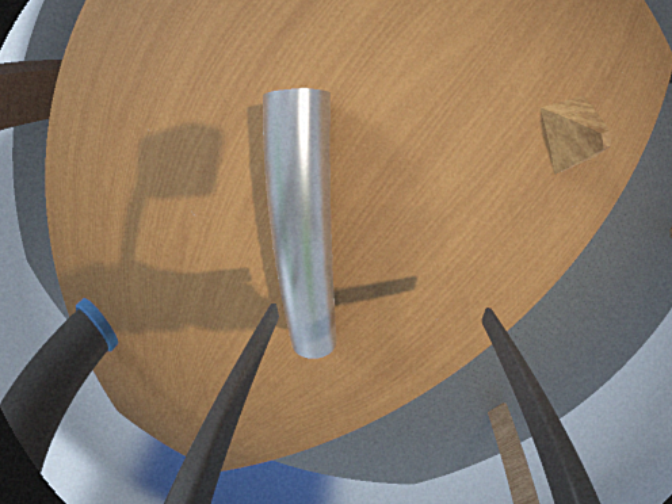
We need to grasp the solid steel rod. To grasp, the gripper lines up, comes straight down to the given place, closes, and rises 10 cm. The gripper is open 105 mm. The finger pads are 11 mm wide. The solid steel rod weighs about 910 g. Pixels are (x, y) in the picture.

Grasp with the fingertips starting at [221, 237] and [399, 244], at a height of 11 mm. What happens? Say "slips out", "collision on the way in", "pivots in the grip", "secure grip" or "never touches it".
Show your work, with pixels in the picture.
Way in: clear.
The fingers overlap it by 20 mm from their tips.
Width at the pads: 31 mm
Once gripped, the pads press on it head-on.
Weight: about 910 g
Center of mass: [302, 243], 1 mm horizontally from the middle of where it's gripped
The pads can hold that.
Answer: secure grip
